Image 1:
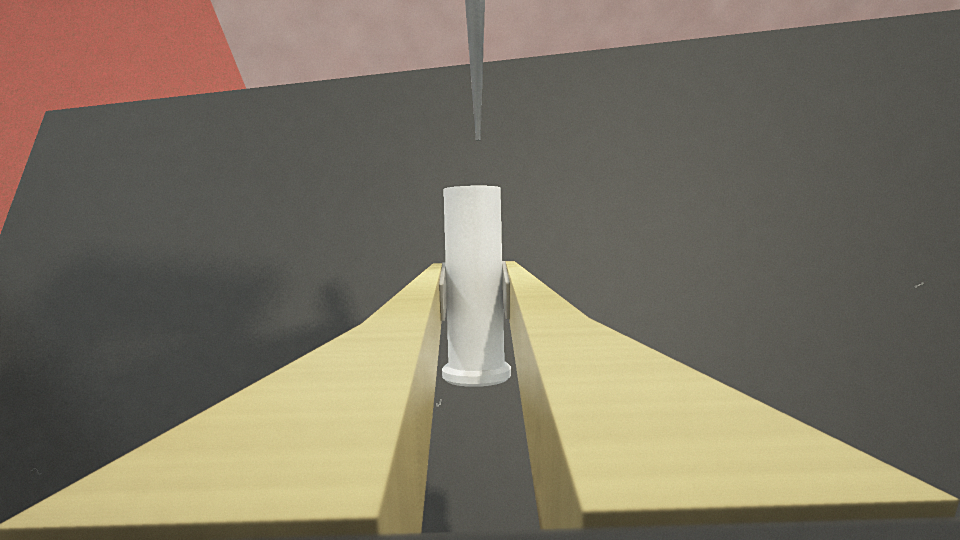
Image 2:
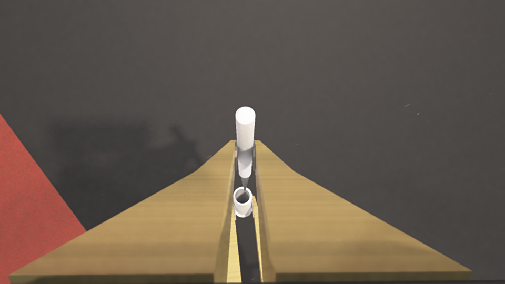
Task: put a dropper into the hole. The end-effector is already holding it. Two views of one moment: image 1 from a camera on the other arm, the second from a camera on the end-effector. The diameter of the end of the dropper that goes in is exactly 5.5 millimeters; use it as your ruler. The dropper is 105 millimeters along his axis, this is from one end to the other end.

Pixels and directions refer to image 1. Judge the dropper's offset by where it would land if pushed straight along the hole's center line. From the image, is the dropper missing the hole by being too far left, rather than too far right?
No
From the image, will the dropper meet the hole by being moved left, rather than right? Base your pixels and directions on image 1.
Yes
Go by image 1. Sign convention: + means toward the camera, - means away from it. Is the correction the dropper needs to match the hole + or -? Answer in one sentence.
The correction is +.
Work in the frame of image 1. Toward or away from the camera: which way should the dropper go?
Toward the camera
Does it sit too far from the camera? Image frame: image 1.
Yes.
